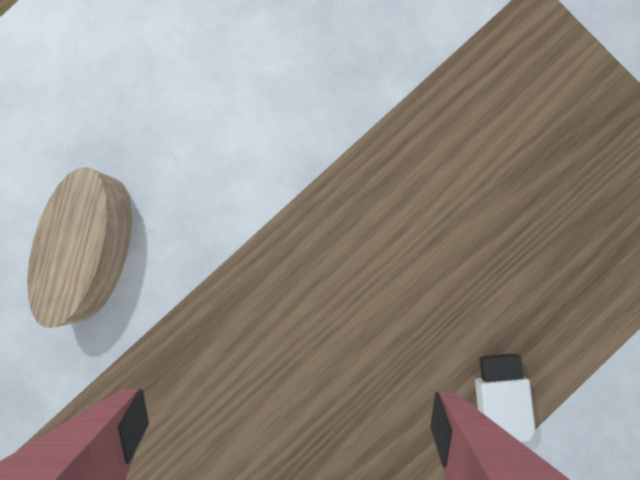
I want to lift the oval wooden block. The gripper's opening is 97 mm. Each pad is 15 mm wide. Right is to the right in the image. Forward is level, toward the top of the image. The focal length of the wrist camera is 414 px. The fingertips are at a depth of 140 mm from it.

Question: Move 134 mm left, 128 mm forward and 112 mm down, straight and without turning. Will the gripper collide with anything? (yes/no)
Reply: no

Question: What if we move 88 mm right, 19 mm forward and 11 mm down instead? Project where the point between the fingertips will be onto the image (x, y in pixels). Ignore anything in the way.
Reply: [530, 344]

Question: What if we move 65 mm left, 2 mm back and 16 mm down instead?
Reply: [121, 397]

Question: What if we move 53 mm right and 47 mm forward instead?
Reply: [442, 268]

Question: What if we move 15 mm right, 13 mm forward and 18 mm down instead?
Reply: [332, 356]
